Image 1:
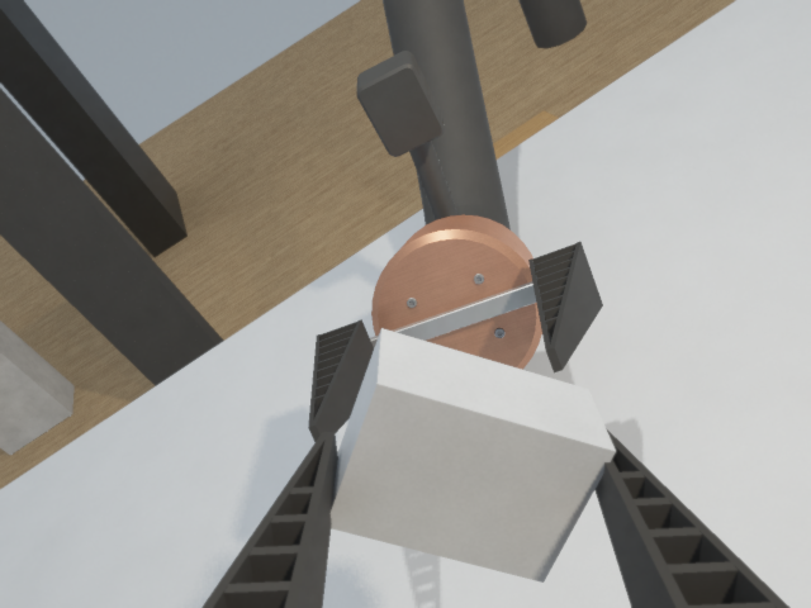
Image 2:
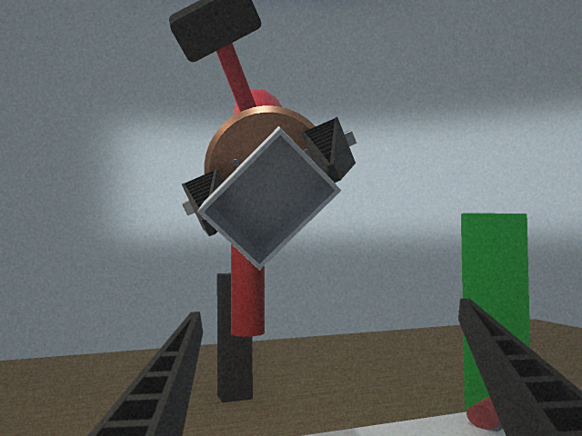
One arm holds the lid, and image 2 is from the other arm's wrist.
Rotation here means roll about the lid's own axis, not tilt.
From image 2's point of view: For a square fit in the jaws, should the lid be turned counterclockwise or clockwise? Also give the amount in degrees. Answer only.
21.7° clockwise
